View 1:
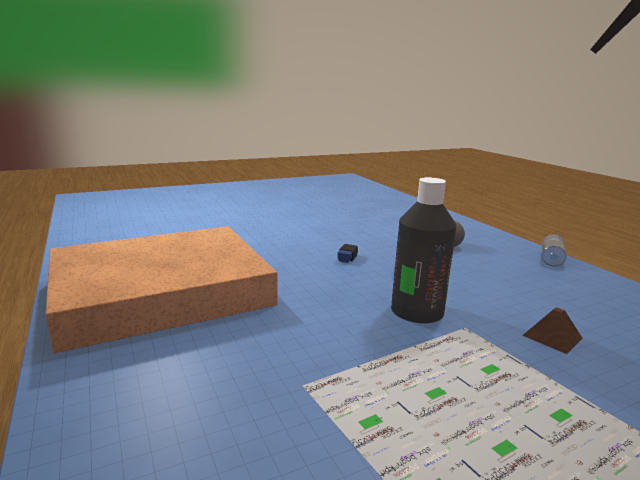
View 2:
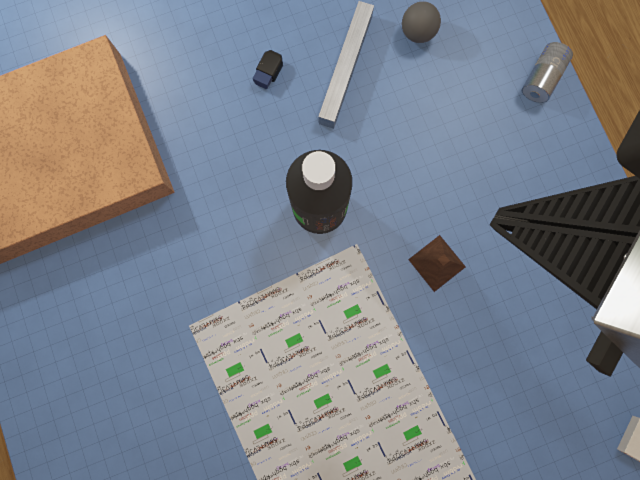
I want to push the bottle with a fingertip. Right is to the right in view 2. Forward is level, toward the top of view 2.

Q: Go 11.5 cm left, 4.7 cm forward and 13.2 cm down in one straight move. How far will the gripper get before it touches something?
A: All the way
